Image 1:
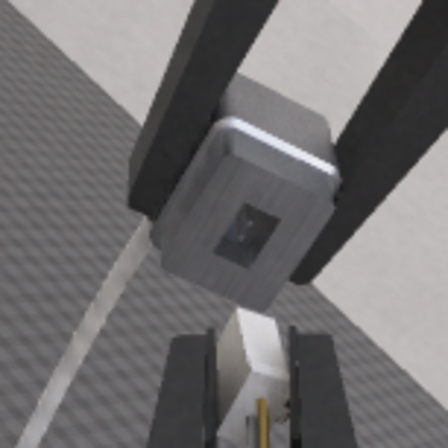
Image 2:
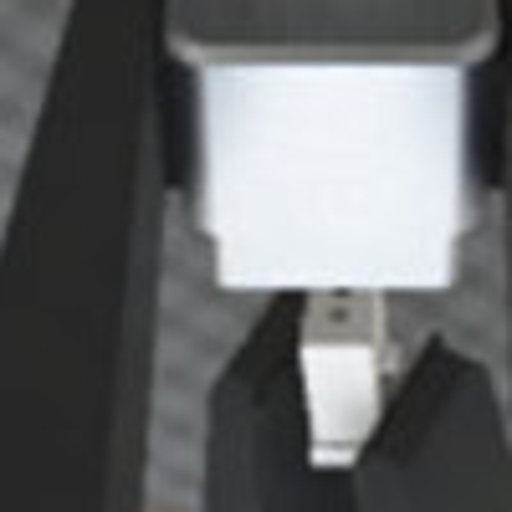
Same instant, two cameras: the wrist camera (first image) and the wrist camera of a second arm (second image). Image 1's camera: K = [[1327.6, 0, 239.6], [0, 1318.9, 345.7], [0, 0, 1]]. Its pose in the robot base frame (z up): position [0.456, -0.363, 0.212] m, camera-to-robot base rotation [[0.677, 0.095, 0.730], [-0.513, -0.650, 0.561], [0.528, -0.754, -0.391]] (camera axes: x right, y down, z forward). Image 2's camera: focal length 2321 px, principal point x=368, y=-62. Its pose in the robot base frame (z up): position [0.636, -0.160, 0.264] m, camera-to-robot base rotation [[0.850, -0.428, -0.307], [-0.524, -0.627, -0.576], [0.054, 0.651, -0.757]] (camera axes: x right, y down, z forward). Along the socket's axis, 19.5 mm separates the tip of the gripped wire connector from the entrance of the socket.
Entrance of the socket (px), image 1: x=246, y=236
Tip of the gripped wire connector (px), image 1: x=241, y=338
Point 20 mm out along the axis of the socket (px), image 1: x=253, y=322
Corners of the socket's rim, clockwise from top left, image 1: x=244, y=202, x=281, y=219, x=248, y=269, x=212, y=252
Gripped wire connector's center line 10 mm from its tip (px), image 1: x=251, y=388
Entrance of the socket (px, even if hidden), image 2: x=336, y=169
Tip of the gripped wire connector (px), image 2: x=340, y=301
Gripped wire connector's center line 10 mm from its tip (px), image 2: x=350, y=381
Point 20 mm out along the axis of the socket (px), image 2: x=339, y=339
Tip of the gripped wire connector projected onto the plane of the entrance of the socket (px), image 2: x=337, y=134
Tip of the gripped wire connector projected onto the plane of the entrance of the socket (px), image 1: x=235, y=254
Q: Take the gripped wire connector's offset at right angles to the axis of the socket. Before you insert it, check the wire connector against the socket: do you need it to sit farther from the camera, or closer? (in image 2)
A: Closer
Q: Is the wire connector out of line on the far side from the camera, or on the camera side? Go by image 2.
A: On the far side from the camera, 3.0 mm.
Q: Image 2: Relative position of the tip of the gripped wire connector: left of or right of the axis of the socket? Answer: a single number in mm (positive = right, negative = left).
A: 0.1
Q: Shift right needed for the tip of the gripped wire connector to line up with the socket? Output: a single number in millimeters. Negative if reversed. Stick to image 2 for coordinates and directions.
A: -0.1
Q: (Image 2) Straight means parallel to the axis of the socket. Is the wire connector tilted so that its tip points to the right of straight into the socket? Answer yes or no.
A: no
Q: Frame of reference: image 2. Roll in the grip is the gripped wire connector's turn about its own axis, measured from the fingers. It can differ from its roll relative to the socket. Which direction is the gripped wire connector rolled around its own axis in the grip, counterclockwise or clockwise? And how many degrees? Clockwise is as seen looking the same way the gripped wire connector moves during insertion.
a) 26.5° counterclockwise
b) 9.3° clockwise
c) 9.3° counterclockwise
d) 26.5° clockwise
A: d
